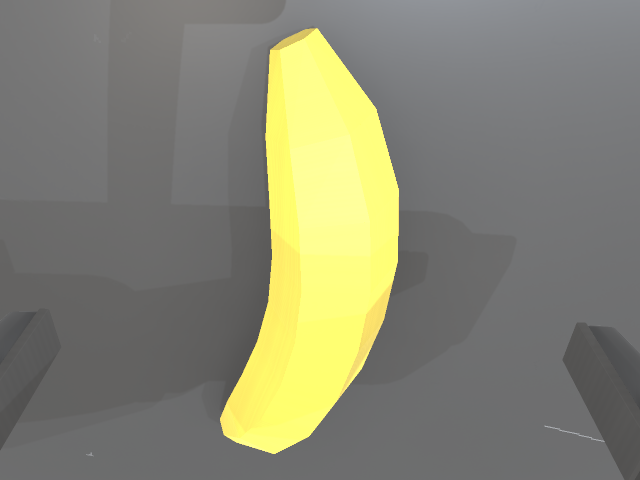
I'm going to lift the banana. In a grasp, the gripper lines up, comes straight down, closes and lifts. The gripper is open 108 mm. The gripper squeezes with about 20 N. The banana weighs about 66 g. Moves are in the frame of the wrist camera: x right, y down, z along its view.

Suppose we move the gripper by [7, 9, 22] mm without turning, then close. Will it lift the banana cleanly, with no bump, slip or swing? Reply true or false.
false

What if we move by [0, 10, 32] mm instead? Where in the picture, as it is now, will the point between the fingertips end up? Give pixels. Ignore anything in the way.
[314, 349]

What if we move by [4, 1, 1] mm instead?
[332, 335]
